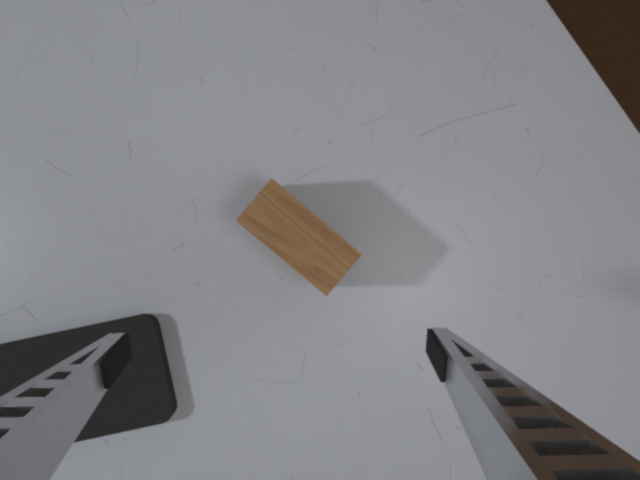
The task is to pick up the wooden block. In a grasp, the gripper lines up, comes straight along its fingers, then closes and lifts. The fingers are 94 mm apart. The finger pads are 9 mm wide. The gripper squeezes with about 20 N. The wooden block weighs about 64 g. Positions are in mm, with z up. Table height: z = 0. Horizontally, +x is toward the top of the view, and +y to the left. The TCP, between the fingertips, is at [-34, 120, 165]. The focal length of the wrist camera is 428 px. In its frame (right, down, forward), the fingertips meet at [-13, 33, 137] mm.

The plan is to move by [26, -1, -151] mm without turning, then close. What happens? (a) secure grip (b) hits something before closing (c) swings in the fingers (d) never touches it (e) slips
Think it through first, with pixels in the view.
Open fingertips: [226, 246] and [366, 244]
Their height above the table: 13 mm
Way in: clear.
The fingers overlap it by 35 mm from their tips.
Width at the pads: 56 mm
Once gripped, the pads press on it about 10° from head-on.
Weight: about 64 g
Center of mass: [300, 236]
The pads can hold that.
Answer: a

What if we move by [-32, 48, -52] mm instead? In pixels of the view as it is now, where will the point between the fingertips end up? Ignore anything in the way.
[178, 383]
